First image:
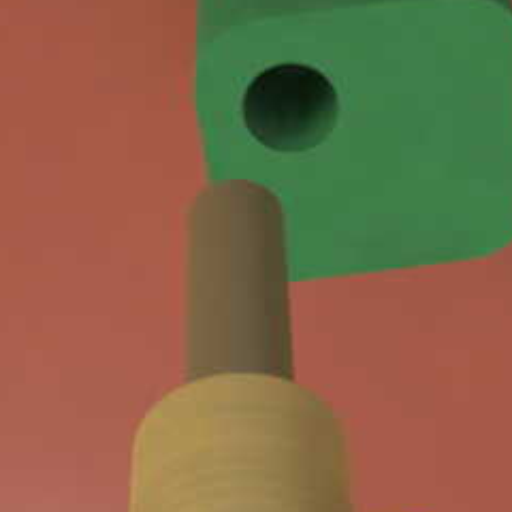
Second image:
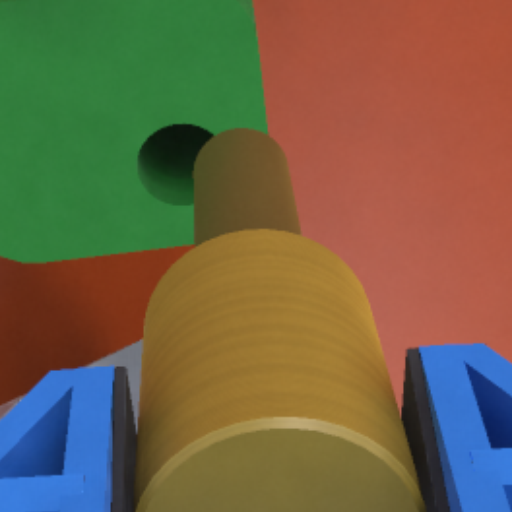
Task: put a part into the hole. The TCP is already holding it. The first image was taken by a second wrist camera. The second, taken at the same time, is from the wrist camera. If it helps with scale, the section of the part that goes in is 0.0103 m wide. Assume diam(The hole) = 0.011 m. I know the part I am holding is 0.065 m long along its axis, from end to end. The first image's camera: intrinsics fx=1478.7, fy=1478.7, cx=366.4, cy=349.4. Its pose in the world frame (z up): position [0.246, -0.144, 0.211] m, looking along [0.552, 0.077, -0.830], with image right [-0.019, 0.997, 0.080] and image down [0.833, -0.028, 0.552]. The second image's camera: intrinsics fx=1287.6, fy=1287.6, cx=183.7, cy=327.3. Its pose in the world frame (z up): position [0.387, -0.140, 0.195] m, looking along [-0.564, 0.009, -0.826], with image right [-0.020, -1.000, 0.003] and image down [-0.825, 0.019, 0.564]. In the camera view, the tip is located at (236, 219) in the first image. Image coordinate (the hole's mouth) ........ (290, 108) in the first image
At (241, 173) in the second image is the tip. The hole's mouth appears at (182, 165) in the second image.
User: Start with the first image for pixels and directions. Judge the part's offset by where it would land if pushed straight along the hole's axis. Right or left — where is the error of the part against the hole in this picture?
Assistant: Left
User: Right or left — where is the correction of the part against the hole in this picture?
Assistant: Right
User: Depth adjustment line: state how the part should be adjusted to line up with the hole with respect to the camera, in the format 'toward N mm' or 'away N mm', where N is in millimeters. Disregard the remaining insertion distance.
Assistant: toward 6.1 mm
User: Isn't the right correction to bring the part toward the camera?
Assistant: Yes
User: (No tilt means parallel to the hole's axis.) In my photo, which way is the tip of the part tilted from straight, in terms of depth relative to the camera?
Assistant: Toward the camera
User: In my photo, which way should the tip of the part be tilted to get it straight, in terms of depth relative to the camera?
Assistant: Away from the camera
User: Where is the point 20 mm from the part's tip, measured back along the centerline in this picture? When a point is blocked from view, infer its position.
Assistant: (238, 337)
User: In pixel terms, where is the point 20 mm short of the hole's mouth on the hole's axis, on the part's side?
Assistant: (297, 190)
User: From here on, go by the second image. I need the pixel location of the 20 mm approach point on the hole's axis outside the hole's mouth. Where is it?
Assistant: (183, 251)
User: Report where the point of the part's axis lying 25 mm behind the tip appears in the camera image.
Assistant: (251, 274)
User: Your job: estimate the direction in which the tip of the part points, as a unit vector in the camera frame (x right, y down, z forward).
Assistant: [0.00, -0.47, 0.88]
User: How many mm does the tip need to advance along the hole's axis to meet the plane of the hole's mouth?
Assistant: 14.4 mm
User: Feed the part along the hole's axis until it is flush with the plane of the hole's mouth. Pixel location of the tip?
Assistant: (236, 116)
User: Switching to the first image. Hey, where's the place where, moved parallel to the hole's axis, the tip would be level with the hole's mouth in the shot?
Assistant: (235, 159)
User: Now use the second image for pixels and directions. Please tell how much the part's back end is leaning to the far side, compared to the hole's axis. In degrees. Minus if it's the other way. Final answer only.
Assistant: -6
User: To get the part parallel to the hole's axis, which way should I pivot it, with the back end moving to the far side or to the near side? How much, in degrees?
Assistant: 6° to the far side
